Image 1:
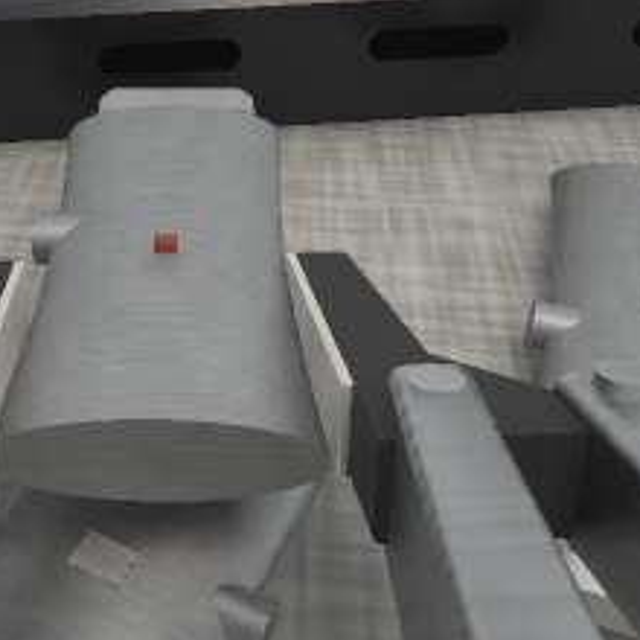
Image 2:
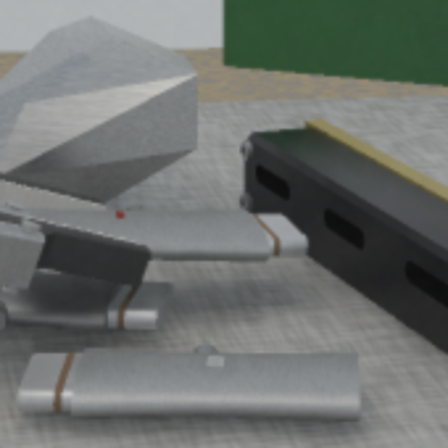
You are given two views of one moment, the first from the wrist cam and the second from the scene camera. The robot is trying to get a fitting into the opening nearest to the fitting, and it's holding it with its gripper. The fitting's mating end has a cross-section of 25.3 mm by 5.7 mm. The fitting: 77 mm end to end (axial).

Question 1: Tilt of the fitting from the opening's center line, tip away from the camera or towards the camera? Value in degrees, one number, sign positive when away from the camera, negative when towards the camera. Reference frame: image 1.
6
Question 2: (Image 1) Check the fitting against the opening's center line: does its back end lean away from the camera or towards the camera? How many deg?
6° towards
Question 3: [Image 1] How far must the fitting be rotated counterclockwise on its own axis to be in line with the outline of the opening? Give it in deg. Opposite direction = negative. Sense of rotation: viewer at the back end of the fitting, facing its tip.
1
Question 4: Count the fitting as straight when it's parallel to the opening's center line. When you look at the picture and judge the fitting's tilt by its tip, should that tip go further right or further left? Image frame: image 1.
The tip should go further left.
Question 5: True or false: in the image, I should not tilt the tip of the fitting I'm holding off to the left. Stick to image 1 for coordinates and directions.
False
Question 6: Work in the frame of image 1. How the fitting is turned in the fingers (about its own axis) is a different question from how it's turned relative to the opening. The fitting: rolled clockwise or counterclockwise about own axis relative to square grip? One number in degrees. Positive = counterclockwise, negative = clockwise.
0
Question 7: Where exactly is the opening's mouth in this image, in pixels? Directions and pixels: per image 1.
(169, 57)
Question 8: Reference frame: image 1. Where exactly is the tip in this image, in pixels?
(176, 103)
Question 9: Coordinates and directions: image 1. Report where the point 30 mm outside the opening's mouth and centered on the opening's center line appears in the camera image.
(183, 150)
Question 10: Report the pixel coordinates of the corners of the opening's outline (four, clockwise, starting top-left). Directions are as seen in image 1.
(97, 45), (240, 38), (239, 69), (100, 77)
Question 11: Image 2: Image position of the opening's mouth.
(343, 228)
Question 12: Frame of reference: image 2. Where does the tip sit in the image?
(292, 235)
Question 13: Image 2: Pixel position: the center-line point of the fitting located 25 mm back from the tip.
(206, 235)
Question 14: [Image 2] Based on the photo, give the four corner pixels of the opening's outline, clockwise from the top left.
(324, 205), (364, 231), (364, 252), (323, 226)
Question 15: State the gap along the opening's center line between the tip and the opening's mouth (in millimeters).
16.0
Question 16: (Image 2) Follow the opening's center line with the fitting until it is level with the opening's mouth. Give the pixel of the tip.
(344, 228)
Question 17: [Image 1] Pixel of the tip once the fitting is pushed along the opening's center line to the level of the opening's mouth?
(170, 57)
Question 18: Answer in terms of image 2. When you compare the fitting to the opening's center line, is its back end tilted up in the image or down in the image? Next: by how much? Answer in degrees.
7° up
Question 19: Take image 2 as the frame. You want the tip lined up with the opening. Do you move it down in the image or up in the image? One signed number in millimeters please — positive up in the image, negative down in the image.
0.0
